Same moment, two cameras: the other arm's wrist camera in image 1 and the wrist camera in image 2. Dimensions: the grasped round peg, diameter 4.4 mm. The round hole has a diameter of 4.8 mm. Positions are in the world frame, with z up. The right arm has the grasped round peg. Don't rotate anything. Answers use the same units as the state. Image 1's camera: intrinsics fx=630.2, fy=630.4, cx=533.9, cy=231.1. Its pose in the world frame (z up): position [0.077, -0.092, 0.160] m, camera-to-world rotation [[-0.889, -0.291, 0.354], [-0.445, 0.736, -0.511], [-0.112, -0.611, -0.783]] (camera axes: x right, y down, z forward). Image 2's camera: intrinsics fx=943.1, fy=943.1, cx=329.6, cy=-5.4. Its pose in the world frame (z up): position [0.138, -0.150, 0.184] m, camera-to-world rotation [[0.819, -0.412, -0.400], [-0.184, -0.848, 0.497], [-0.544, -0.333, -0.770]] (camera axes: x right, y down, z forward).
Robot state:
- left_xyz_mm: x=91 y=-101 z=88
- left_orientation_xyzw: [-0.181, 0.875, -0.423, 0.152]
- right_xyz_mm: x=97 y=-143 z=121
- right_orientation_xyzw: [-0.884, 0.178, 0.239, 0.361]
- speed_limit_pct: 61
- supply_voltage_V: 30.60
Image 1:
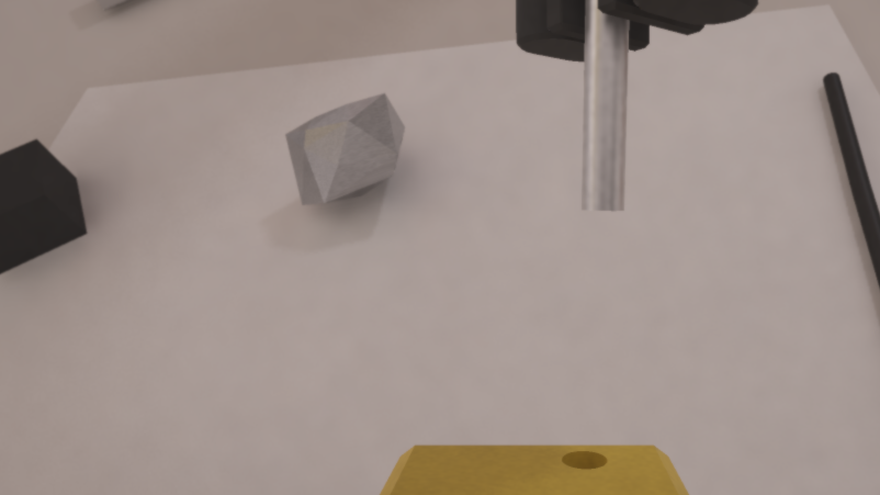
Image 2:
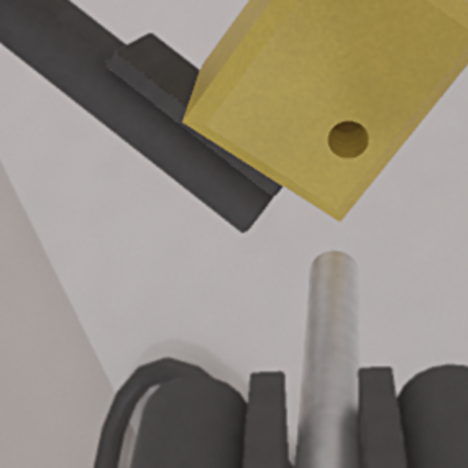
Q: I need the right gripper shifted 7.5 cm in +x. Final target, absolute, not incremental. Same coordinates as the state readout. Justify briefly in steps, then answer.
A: Now at x=97 y=-143 z=121
Move by x=75 y=0 z=0
x: 97 + 75 = 172
y: -143 + 0 = -143
z: 121 + 0 = 121
Answer: x=172 y=-143 z=121

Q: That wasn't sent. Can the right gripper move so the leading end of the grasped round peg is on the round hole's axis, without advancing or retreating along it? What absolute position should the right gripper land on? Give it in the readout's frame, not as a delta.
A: x=99 y=-143 z=120
